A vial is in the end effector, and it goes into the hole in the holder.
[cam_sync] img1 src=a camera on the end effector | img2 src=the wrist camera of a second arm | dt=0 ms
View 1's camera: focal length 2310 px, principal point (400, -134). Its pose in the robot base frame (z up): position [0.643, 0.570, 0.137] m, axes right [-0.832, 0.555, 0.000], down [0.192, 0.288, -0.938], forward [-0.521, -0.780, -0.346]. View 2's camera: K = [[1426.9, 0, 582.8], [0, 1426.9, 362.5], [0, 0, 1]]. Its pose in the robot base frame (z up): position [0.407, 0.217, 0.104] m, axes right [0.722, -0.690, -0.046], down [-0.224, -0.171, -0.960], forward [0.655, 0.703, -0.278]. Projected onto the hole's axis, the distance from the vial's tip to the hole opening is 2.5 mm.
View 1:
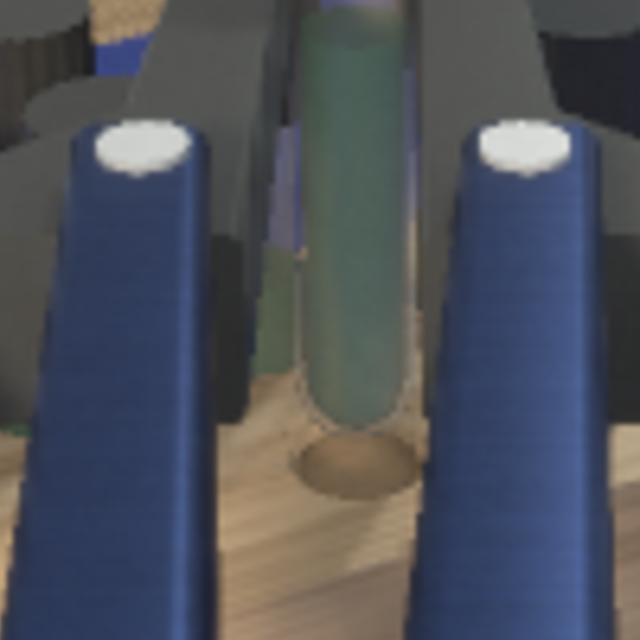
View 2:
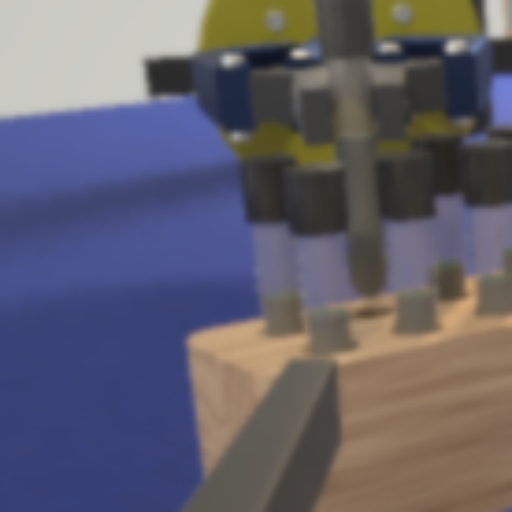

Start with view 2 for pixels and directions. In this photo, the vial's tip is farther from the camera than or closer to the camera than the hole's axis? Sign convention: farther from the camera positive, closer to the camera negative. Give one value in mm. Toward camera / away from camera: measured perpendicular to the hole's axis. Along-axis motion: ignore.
+0.2
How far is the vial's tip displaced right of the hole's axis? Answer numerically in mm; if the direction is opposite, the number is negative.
+0.2
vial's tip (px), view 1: (355, 430)
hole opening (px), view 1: (359, 457)
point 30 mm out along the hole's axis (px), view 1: (356, 93)
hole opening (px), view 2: (370, 312)
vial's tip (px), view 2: (370, 300)
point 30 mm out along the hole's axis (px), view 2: (356, 162)
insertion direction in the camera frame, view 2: [0.05, 0.96, 0.28]
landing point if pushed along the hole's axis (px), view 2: (371, 312)
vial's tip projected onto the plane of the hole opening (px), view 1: (356, 458)
